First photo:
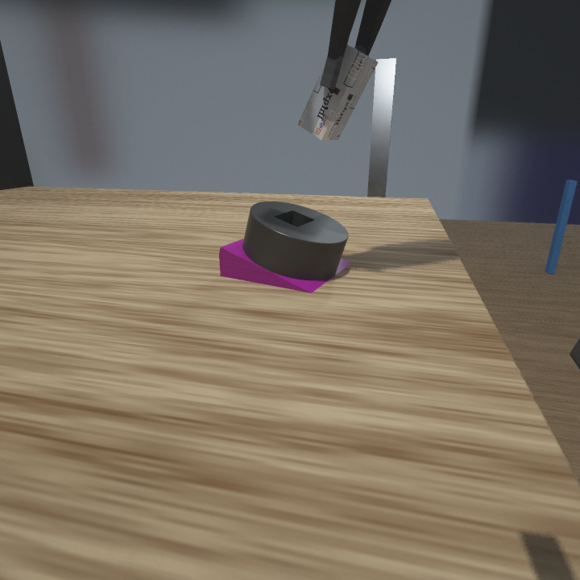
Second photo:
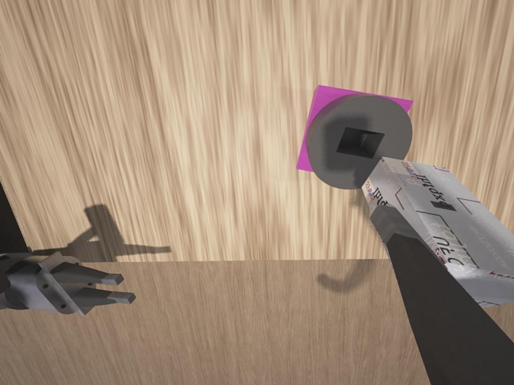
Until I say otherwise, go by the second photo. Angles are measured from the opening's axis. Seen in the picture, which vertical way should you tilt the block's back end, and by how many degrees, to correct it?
Up, 12°

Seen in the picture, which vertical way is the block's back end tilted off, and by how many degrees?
Down, 12°

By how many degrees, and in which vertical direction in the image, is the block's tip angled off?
12° up
